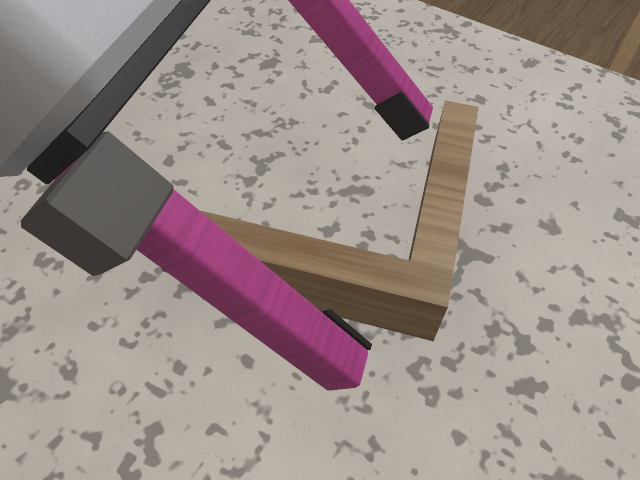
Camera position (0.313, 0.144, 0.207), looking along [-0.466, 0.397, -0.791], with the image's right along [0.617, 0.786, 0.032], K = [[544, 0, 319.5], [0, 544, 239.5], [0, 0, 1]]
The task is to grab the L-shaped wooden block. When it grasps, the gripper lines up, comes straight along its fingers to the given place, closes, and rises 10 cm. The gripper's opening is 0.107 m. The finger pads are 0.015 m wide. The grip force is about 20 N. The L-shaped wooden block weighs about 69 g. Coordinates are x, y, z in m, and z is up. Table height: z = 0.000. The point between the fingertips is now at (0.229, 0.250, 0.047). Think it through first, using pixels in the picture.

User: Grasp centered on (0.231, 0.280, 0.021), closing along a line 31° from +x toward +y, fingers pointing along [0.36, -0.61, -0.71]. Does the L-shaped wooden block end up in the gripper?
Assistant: Open fingertips: (321, 197) and (559, 270)
Their height above the table: 0.021 m
Way in: clear.
The fingers overlap it by 0.017 m from their tips.
Width at the pads: 0.019 m
Once gripped, the pads press on it head-on.
Weight: about 69 g
Center of mass: (369, 233)
The pads can hold that.
Answer: Yes.
